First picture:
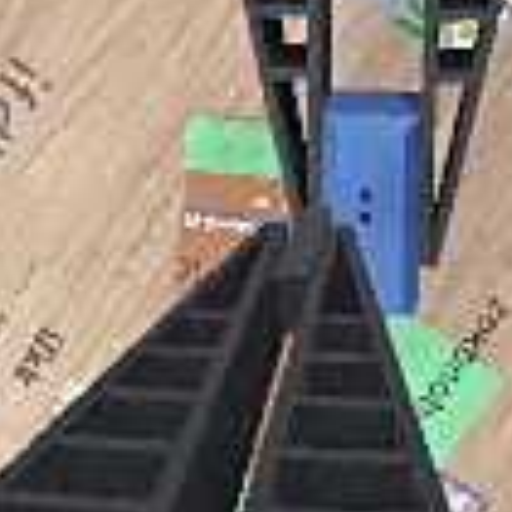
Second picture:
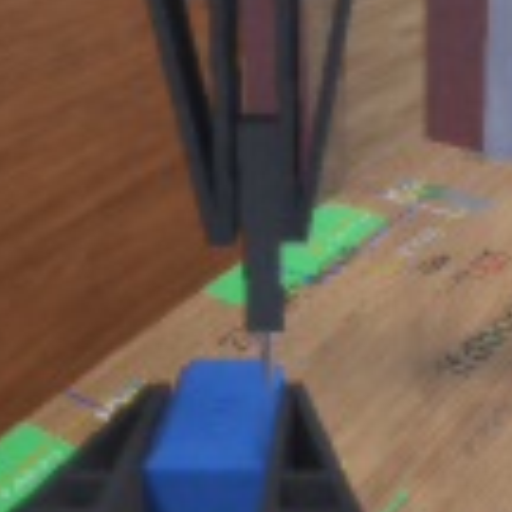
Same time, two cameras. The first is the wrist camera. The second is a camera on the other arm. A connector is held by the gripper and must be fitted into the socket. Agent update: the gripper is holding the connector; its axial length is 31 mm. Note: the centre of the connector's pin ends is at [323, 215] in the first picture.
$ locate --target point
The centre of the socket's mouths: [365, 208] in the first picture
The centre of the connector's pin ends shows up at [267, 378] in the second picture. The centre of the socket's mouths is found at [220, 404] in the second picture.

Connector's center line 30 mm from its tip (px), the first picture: [297, 300]
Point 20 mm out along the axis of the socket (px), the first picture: [353, 262]
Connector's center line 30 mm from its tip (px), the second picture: [257, 129]
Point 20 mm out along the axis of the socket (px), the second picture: [213, 243]
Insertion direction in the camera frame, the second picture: [0.00, 0.91, 0.41]
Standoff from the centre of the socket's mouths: 3 mm
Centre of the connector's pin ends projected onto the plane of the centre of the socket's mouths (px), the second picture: [267, 403]
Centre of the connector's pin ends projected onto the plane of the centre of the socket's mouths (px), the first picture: [326, 207]

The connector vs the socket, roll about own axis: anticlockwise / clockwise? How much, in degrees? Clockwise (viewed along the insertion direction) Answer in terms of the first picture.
Hard to tell from this view: somewhere between 26° clockwise and 10° anticlockwise. I'd look again from closer, or from another side.

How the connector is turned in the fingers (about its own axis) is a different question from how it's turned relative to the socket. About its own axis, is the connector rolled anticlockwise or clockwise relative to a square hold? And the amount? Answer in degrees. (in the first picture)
Can't tell exactly from this view: probably between 26° clockwise and 11° anticlockwise. A closer look or another angle would help.

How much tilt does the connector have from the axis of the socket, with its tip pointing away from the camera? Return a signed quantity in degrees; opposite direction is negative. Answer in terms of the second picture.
1
